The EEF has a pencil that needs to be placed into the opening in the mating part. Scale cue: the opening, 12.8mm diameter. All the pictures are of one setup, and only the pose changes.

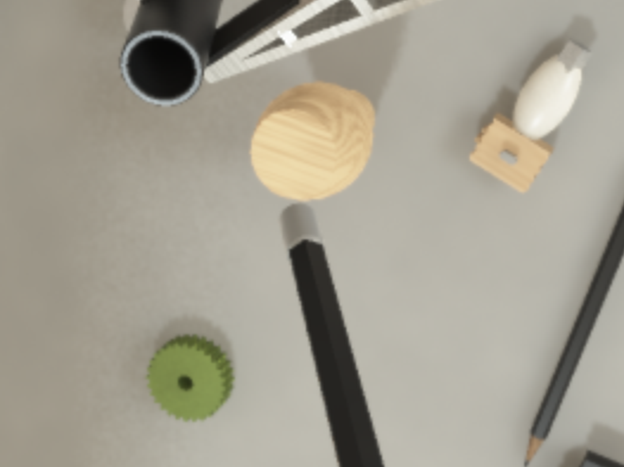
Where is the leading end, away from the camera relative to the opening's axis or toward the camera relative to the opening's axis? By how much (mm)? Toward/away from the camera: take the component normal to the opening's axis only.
away, 14.6 mm
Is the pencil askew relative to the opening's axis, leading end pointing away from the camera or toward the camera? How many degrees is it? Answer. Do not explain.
away, 3.3 degrees
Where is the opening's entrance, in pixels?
(161, 68)
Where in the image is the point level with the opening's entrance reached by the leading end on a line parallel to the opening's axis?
(302, 167)
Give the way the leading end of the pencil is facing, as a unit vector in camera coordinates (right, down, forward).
[-0.15, -0.63, 0.76]
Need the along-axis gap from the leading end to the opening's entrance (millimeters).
18.0 mm

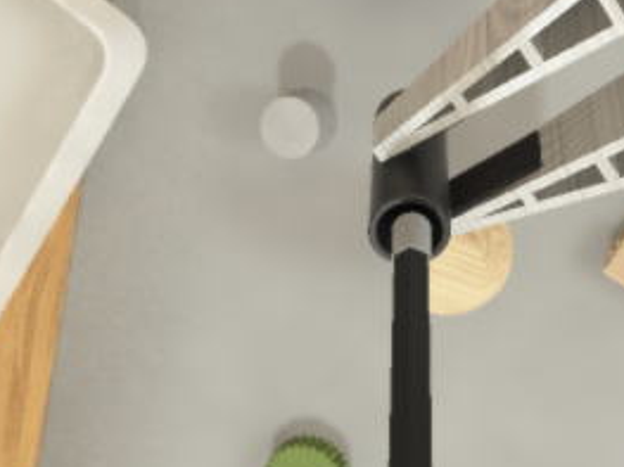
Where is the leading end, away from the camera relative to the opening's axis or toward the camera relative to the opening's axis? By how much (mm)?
toward, 2.1 mm
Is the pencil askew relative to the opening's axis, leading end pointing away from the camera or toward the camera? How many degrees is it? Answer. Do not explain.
0.0 degrees
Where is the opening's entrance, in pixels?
(409, 232)
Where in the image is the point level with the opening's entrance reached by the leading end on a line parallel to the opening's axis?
(411, 223)
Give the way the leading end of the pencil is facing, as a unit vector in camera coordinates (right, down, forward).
[0.06, -0.62, 0.78]
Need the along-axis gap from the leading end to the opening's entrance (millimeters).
1.3 mm

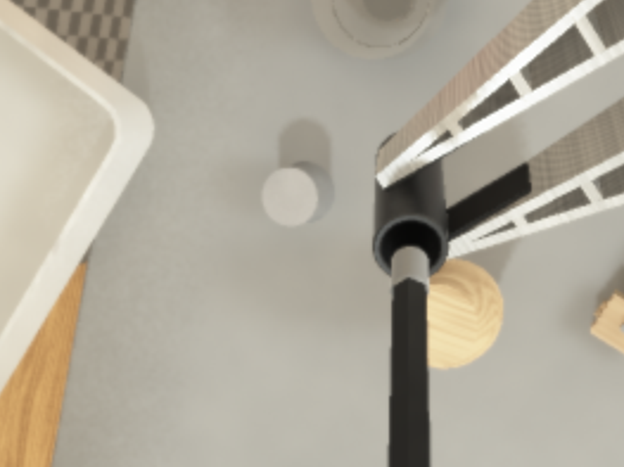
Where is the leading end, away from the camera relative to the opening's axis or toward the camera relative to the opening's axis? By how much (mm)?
toward, 6.0 mm
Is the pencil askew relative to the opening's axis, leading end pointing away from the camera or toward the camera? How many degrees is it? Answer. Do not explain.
toward, 0.8 degrees
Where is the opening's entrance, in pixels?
(410, 248)
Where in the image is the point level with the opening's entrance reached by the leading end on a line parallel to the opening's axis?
(409, 222)
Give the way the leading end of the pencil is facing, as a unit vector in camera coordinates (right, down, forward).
[0.06, -0.55, 0.83]
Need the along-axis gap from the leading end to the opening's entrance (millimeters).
17.3 mm

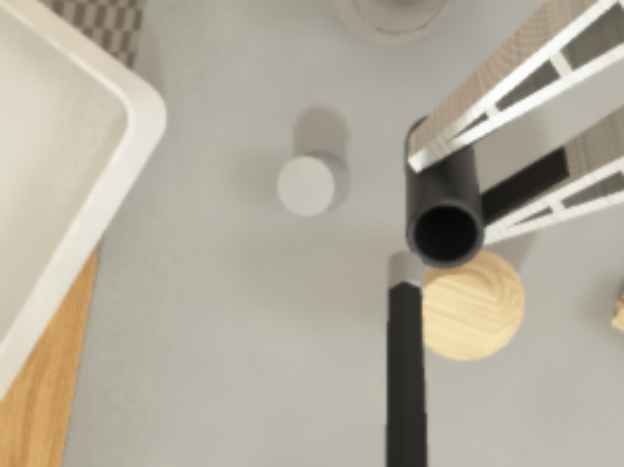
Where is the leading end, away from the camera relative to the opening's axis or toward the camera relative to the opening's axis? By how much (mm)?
away, 0.1 mm
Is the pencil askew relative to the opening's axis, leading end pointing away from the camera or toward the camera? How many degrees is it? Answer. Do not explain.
0.0 degrees
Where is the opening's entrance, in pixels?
(445, 234)
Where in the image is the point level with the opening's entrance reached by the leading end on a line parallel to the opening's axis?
(404, 237)
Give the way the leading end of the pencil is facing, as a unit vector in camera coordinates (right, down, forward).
[0.05, -0.55, 0.84]
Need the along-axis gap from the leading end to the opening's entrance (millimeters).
12.1 mm

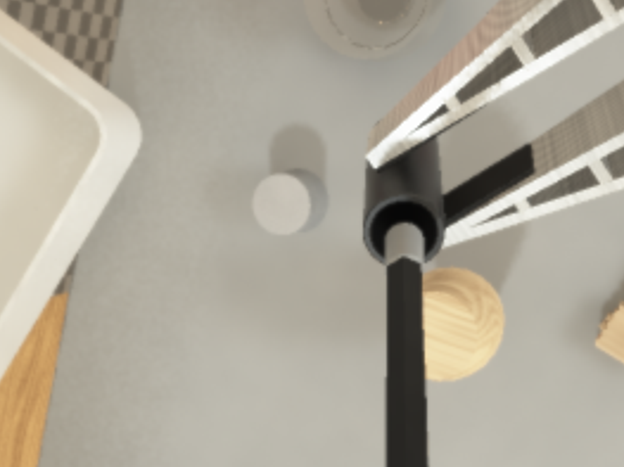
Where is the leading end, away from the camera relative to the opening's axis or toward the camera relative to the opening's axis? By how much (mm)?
away, 0.8 mm
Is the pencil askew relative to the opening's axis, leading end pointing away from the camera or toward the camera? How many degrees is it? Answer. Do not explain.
toward, 5.6 degrees
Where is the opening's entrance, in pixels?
(403, 232)
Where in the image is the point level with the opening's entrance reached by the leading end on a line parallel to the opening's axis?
(404, 236)
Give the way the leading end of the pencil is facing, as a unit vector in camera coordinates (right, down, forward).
[0.05, -0.60, 0.80]
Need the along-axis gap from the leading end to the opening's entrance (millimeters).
0.4 mm

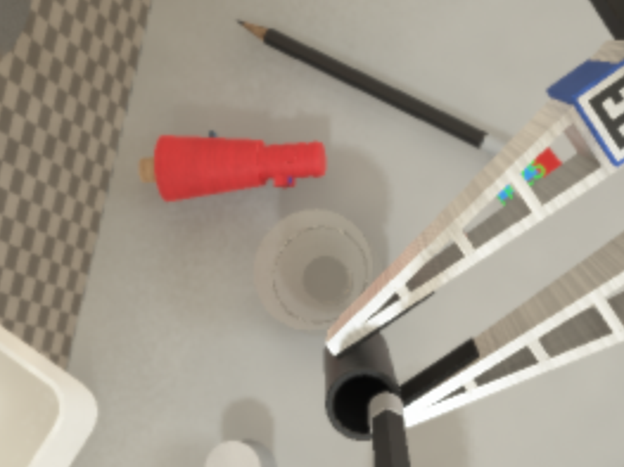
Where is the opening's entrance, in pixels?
(363, 404)
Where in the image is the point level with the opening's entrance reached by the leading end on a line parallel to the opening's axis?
(385, 404)
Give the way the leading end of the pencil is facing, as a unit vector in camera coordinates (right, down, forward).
[0.03, -0.25, 0.97]
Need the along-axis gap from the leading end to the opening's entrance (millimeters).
3.0 mm

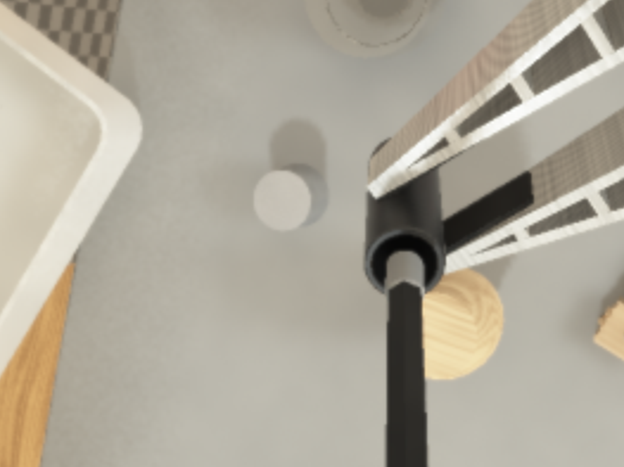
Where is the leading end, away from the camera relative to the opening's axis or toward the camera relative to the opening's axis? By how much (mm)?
0.0 mm
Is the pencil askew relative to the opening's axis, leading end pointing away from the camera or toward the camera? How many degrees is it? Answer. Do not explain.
0.0 degrees
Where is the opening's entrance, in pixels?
(404, 264)
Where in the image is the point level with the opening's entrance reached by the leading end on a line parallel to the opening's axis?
(404, 264)
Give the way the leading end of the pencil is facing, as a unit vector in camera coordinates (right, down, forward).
[0.05, -0.55, 0.84]
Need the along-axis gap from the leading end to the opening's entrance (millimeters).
0.2 mm

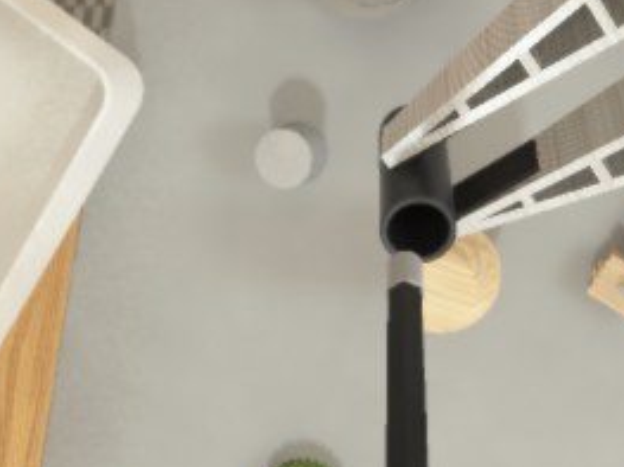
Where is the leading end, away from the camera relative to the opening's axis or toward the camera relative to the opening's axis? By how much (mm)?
toward, 1.7 mm
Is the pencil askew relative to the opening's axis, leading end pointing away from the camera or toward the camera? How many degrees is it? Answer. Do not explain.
away, 2.7 degrees
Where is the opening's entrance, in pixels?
(418, 231)
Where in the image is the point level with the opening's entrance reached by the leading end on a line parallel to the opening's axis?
(402, 225)
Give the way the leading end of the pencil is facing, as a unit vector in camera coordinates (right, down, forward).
[0.05, -0.55, 0.84]
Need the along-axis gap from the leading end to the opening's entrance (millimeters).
16.4 mm
